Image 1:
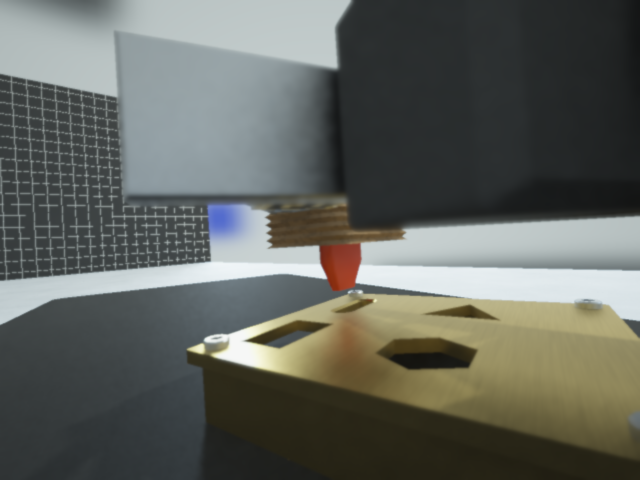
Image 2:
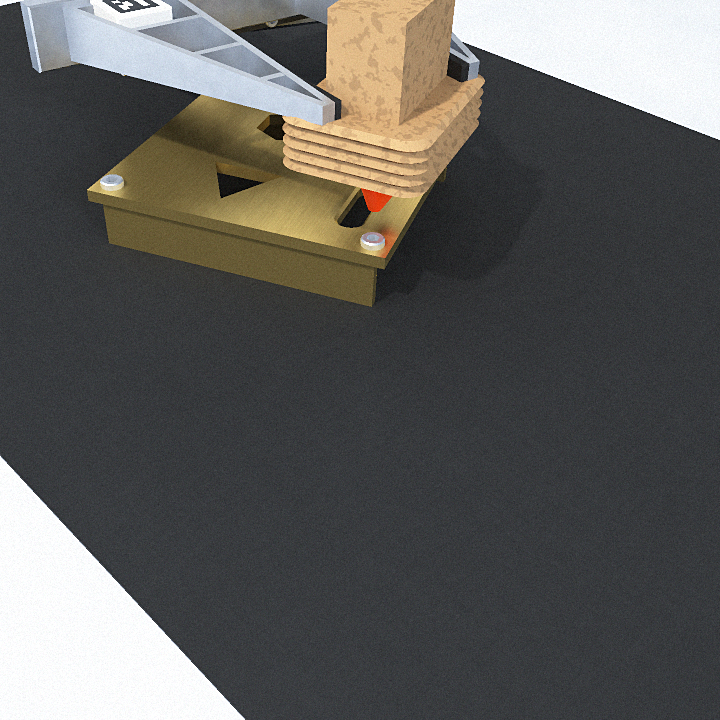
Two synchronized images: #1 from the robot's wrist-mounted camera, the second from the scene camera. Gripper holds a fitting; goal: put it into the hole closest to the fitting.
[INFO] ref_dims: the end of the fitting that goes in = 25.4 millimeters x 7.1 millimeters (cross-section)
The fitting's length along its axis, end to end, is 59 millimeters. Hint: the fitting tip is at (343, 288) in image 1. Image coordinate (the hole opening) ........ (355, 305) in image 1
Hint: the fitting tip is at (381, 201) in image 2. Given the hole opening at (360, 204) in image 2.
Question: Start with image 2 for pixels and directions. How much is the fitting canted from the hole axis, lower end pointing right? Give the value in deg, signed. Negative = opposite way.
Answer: 0
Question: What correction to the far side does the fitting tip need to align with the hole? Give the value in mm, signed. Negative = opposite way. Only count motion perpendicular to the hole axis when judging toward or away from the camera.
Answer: 7.1
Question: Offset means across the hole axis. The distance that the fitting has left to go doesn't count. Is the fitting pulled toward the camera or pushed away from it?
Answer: pulled
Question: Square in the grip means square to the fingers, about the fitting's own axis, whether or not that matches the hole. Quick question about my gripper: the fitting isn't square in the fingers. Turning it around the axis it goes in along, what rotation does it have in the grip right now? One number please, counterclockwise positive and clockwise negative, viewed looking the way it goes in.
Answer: 28°
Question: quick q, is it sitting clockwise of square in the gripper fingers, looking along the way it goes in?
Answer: no
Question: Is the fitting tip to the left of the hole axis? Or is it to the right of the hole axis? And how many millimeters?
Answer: 6.0 mm right
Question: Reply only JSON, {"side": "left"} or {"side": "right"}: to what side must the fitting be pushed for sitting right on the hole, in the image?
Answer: {"side": "left"}
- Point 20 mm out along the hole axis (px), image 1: (351, 255)
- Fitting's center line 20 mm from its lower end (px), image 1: (340, 241)
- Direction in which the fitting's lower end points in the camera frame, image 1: [0.07, 1.00, -0.01]
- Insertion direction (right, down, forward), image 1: [0.07, 1.00, -0.01]
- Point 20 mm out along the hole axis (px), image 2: (363, 143)
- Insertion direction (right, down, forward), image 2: [-0.04, 0.76, 0.65]
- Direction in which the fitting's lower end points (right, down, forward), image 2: [-0.04, 0.76, 0.65]
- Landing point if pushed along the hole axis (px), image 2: (379, 217)
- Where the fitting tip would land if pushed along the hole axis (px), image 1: (344, 301)
